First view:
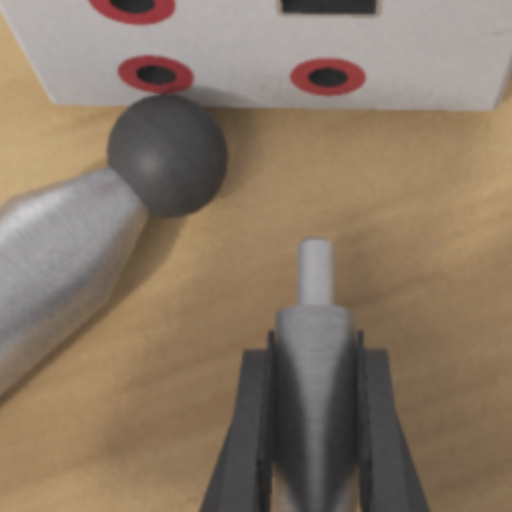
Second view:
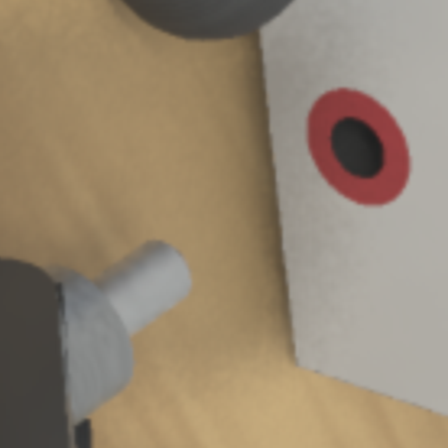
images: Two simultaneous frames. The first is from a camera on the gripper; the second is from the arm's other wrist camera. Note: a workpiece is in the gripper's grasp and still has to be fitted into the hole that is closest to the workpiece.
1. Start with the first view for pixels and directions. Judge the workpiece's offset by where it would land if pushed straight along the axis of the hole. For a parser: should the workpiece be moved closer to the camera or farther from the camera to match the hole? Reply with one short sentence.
It should be moved farther from the camera.
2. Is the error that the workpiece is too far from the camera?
No
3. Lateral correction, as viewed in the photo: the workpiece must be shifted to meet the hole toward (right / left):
Right
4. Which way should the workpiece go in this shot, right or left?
It should go right.
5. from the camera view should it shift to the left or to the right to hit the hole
to the right
